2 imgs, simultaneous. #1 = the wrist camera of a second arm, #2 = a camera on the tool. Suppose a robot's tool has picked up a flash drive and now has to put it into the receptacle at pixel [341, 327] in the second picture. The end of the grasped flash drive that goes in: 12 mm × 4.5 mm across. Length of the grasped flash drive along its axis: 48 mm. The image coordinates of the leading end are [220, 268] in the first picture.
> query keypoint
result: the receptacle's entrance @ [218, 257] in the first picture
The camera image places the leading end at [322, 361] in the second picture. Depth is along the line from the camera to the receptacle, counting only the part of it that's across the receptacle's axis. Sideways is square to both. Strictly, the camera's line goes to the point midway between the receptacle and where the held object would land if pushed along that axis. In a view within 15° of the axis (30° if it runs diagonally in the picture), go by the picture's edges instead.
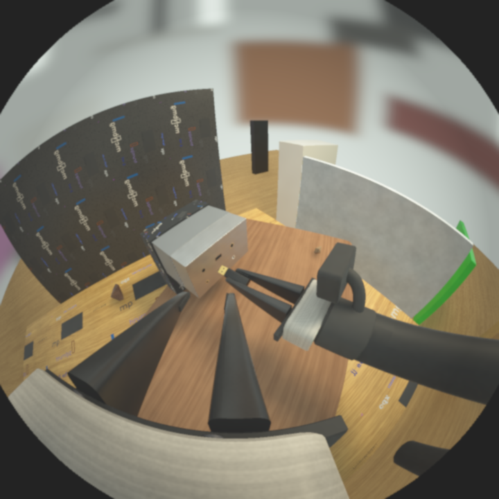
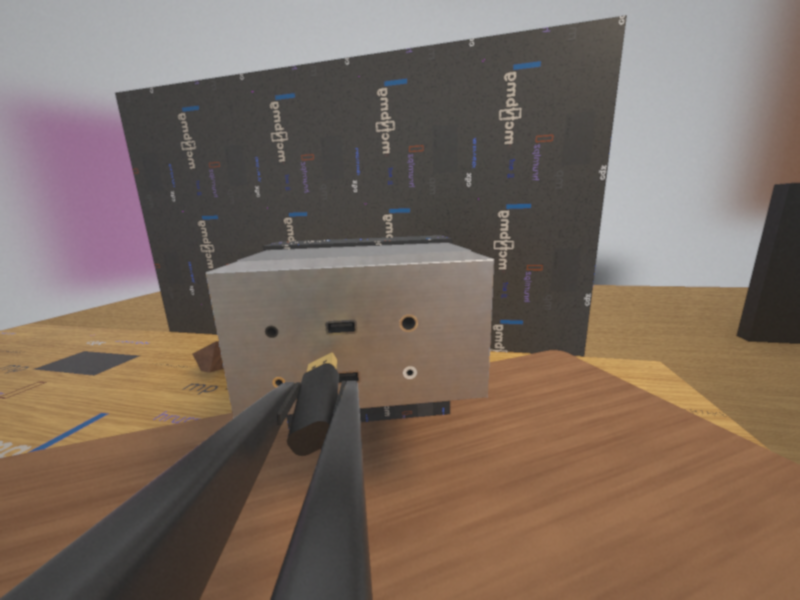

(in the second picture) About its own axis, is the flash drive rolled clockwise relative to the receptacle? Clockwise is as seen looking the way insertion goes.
no
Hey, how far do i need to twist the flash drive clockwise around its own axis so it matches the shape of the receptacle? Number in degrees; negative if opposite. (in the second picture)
24
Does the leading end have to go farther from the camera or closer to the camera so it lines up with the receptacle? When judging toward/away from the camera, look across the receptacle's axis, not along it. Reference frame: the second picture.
closer
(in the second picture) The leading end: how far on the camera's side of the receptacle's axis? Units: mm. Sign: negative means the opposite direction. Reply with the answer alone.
-15
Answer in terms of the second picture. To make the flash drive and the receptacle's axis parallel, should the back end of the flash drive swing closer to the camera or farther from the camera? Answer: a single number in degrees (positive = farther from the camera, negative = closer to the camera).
-2
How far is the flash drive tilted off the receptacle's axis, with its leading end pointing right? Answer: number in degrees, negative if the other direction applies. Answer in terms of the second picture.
-4
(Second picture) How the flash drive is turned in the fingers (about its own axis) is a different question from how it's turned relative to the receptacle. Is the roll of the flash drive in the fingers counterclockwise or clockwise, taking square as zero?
counterclockwise
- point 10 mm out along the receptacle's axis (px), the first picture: [223, 259]
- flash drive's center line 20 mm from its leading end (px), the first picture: [231, 274]
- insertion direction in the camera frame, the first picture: [-0.81, -0.36, 0.45]
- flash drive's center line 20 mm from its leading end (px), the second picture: [319, 387]
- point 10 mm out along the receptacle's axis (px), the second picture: [339, 335]
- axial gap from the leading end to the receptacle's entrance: 9 mm
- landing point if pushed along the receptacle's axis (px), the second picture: [325, 353]
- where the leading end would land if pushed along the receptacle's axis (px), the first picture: [216, 266]
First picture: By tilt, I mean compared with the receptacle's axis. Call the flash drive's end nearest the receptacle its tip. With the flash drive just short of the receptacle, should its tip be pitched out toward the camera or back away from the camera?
Back away from the camera
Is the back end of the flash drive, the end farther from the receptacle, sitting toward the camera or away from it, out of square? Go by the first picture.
Away from it
